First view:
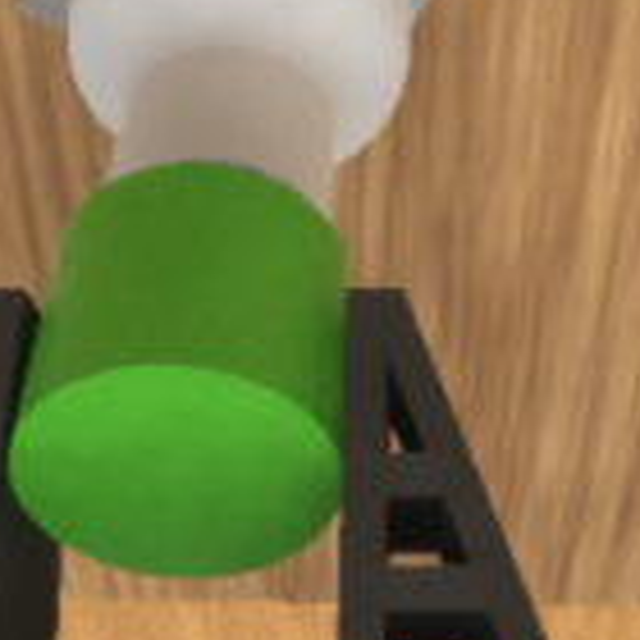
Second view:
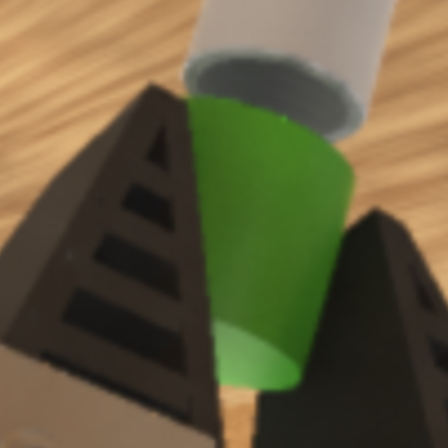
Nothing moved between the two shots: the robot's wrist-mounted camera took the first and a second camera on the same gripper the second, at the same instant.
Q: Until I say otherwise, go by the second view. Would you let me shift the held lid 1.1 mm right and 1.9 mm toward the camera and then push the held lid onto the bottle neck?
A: Not yet. Swing the held lid's back end 2.4° toward the camera, pivoting on its leading end. Then make that move, and guide it straight on.
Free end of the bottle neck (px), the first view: (213, 247)
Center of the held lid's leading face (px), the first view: (205, 272)
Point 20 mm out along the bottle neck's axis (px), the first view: (186, 463)
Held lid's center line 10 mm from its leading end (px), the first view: (192, 375)
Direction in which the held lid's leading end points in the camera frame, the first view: [-0.01, -0.66, 0.75]
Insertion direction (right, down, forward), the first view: [0.00, -0.70, 0.71]
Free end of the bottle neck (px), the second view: (272, 100)
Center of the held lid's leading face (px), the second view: (245, 151)
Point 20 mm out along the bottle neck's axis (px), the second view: (217, 302)
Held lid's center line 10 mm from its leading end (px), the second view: (213, 251)
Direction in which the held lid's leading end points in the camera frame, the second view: [0.28, -0.90, 0.34]
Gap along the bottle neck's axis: 4.8 mm
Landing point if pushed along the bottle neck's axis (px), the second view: (258, 106)
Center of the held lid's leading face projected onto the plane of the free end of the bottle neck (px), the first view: (212, 226)
